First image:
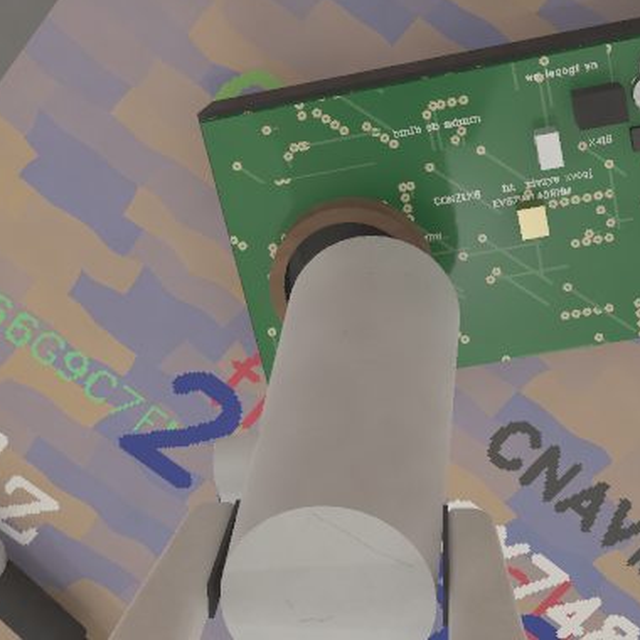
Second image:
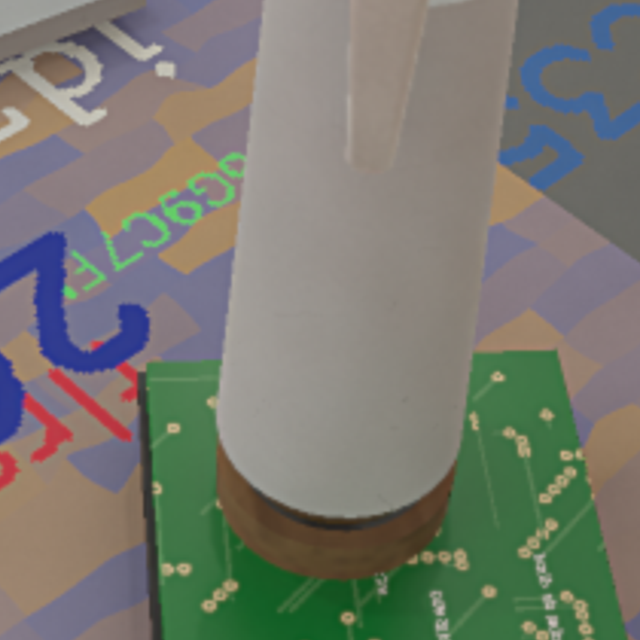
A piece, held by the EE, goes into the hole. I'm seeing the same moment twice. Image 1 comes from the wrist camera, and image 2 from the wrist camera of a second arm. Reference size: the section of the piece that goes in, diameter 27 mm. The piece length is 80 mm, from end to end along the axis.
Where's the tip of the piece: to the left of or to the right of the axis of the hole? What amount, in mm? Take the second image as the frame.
0.2 mm left

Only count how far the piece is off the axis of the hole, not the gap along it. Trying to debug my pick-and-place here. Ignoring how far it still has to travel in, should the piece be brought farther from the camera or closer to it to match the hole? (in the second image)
Farther
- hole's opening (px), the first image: [351, 286]
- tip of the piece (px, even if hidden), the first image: [376, 303]
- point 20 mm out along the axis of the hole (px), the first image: [341, 330]
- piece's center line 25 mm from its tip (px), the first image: [366, 364]
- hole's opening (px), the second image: [337, 451]
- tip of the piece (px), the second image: [336, 448]
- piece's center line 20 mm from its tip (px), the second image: [348, 348]
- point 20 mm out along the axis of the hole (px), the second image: [349, 356]
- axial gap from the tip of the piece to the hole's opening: 7.4 mm
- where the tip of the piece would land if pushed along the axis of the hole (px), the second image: [332, 481]
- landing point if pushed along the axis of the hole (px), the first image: [378, 288]

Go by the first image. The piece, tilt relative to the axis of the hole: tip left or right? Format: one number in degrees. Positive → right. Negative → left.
0
